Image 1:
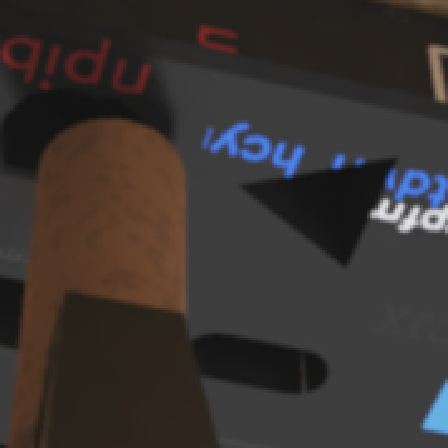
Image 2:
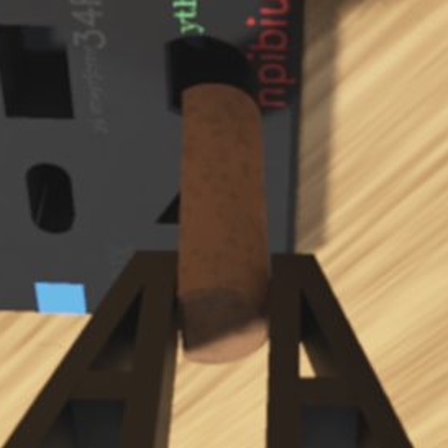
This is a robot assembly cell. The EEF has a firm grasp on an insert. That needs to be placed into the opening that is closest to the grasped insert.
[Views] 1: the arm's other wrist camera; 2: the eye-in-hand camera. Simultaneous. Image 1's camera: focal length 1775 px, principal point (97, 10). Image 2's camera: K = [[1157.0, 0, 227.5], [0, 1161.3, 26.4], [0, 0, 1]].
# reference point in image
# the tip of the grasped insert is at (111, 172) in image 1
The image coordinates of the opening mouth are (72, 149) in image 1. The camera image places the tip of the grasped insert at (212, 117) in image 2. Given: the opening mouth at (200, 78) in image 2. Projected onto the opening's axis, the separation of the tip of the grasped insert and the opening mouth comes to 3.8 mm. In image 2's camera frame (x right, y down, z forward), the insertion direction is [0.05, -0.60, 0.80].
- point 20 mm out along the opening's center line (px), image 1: (55, 326)
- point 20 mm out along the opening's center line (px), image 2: (187, 193)
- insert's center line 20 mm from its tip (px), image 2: (213, 238)
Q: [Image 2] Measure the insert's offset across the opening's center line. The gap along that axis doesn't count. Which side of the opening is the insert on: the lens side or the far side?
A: the far side
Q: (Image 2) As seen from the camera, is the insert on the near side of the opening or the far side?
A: far
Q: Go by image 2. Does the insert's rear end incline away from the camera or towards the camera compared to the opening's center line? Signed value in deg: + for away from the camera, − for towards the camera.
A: -1
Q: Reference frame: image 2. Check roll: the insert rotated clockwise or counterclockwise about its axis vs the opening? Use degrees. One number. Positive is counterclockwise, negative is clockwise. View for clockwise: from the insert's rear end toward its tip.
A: 1
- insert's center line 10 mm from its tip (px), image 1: (107, 253)
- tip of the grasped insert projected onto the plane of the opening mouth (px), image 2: (214, 97)
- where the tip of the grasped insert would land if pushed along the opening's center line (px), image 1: (113, 142)
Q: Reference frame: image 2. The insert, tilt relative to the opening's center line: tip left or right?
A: left
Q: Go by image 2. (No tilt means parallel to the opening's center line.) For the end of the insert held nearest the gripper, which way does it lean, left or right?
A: right
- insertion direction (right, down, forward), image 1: [0.05, -0.60, 0.80]
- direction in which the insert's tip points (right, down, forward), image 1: [0.04, -0.55, 0.84]
